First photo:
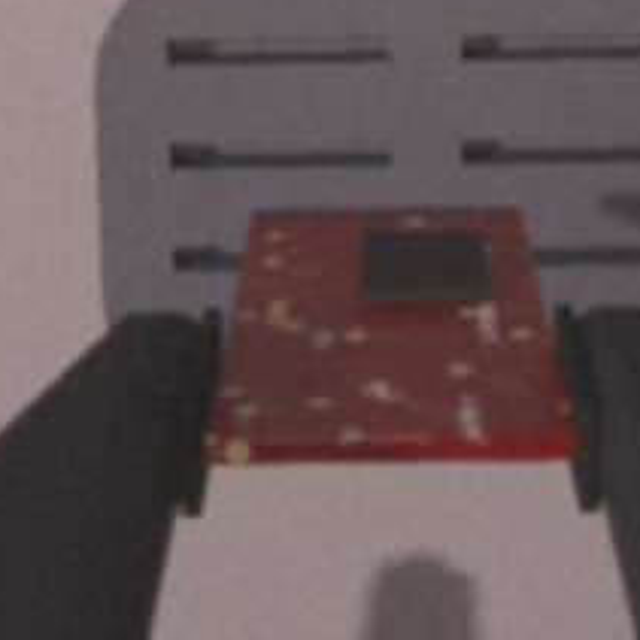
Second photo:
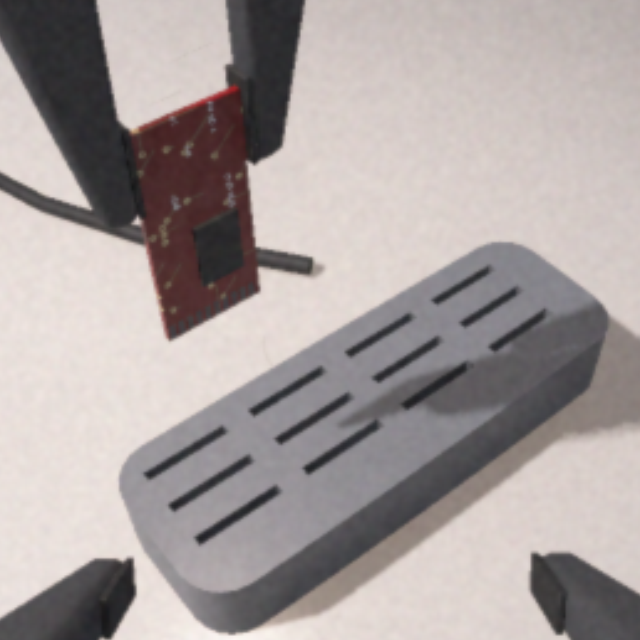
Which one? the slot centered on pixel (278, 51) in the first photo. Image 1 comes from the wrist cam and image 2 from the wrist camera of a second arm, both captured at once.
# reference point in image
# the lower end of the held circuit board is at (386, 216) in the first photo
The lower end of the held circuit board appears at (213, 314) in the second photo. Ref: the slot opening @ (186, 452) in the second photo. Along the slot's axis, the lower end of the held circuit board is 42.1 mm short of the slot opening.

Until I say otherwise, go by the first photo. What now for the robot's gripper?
Move the held circuit board 11 mm to the left and 4 mm toward the top of the picture. Then push it straight in.
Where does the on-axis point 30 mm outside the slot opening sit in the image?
(261, 124)
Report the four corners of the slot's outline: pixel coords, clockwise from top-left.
(166, 40), (389, 36), (390, 62), (166, 66)
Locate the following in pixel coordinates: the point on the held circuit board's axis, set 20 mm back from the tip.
(387, 297)
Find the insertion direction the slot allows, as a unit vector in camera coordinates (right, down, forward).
[0.00, -0.14, 0.99]
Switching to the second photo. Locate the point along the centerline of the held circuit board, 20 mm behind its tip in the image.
(201, 237)
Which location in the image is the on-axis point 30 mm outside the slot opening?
(165, 367)
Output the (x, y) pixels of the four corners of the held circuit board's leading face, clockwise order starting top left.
(165, 338), (256, 288), (260, 292), (169, 342)
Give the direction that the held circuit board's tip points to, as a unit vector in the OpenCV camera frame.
[0.02, 0.63, 0.77]
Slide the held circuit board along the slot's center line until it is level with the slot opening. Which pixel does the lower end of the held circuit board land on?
(235, 442)
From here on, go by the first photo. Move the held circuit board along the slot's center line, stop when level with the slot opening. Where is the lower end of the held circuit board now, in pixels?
(385, 95)
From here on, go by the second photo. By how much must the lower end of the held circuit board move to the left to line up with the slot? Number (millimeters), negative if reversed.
12
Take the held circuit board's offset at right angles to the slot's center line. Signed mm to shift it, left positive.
12 mm
